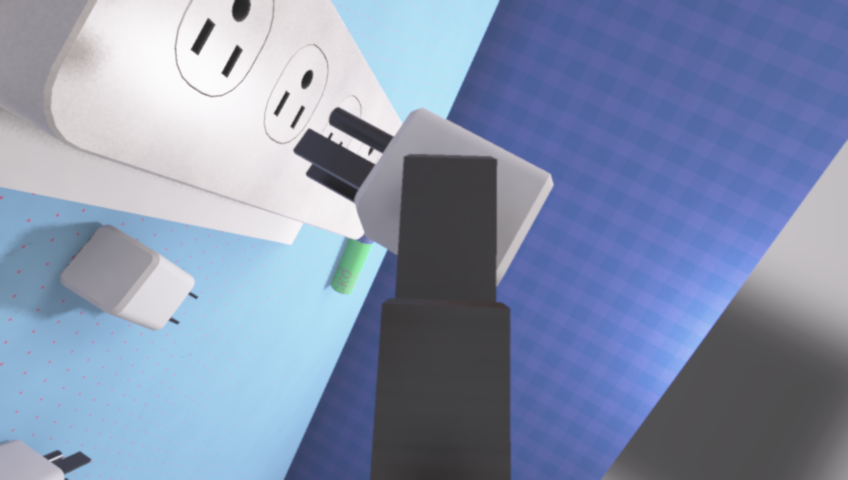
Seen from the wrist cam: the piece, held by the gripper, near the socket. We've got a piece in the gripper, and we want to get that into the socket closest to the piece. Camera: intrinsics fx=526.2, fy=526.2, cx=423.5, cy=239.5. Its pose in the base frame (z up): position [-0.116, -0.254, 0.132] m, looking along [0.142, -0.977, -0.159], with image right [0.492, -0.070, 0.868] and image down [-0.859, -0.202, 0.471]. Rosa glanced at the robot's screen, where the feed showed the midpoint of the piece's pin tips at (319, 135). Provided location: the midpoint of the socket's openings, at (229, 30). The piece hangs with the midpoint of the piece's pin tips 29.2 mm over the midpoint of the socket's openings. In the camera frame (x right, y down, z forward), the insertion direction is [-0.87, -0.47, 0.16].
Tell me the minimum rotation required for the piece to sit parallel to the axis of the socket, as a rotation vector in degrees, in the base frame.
[-2, 1, 0]
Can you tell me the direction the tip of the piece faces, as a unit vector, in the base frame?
[0.01, 0.03, -1.00]
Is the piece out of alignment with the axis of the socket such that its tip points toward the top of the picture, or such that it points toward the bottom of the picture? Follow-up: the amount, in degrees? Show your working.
Tip at (319, 135)
50 mm back along its center line: (512, 241)
If it were straight, that would be at (514, 237)
The difference has a component of 4.2 px toward the bottom of the picture
At about 4.65 px/mm, that's 4.2 / 4.65 = 0.9 mm
Its tail end leans asin(0.9 / 50) = 1° that way, so its tip points toward the top of the picture
Answer: 1° up
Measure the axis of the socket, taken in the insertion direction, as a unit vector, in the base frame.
[0.00, 0.00, -1.00]
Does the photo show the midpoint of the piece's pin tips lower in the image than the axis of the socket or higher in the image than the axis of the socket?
lower
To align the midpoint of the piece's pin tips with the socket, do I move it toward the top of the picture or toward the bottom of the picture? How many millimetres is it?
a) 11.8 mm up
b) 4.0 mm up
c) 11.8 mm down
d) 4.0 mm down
a
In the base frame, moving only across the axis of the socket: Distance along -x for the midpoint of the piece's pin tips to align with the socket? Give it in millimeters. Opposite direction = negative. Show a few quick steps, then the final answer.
Move toward the bottom of the picture ≈ -11.8 mm, along [-0.96, -0.28, 0.00]
Move to the far side ≈ -3.2 mm, along [0.28, -0.96, 0.00]
x: -11.8 × -0.96 + -3.2 × 0.28 = 10.4 mm
Answer: -10.4
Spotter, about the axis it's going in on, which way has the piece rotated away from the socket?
Clockwise
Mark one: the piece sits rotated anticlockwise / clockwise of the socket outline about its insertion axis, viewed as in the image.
clockwise
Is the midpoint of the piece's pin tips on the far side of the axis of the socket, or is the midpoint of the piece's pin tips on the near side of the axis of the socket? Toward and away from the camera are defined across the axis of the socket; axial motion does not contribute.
far side
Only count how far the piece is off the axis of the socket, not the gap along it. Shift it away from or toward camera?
Toward
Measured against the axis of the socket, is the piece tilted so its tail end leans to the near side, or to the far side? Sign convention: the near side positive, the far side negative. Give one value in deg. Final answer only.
-1
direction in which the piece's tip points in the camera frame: [-0.86, -0.49, 0.13]
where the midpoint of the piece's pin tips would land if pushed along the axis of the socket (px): (216, 81)
